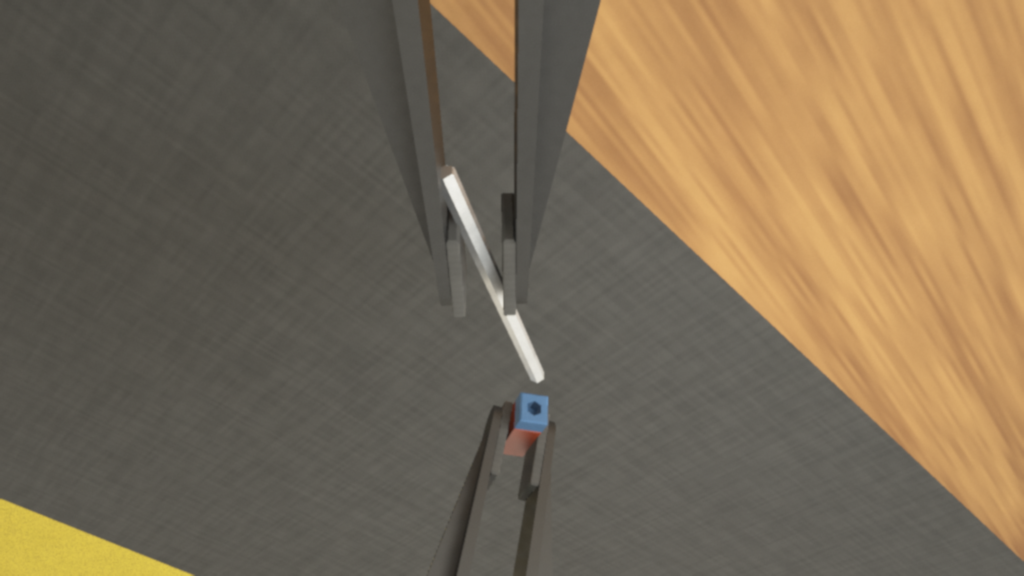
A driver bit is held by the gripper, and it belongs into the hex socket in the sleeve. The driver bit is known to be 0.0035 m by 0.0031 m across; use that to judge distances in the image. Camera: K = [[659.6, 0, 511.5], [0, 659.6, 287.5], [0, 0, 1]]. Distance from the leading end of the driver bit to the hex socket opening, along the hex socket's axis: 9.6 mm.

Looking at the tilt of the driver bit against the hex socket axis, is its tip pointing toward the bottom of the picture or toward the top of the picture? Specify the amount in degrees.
2 degrees down
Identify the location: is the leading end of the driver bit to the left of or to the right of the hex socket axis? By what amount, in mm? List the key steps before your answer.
Tip at [537, 376], hex socket at [534, 407]
Gap along the axis ≈ 9.6 mm
Pushed straight in, it lands at [526, 393]
Its miss has a component of 7.3 px to the left
Scale that way ≈ 3.93 px/mm
Offset = 7.3 / 3.93 = 1.9 mm
Final answer: 1.9 mm left
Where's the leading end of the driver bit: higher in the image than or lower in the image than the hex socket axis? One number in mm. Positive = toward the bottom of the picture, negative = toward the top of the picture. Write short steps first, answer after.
Tip at [537, 376], hex socket at [534, 407]
Gap along the axis ≈ 9.6 mm
Pushed straight in, it lands at [526, 393]
Its miss has a component of 13.7 px toward the top of the picture
Scale that way ≈ 3.75 px/mm
Offset = 13.7 / 3.75 = 3.7 mm
Final answer: -3.7
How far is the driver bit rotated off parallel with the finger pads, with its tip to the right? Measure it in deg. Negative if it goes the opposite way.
14
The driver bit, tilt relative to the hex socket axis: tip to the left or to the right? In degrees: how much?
28 degrees right
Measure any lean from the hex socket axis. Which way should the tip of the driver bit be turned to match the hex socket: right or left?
Left
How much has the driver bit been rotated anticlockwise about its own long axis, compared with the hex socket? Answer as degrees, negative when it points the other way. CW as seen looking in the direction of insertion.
2
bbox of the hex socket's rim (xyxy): [527, 400, 541, 415]
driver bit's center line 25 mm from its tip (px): [511, 320]
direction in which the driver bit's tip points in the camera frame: [0.24, 0.57, 0.78]
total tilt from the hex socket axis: 28 degrees
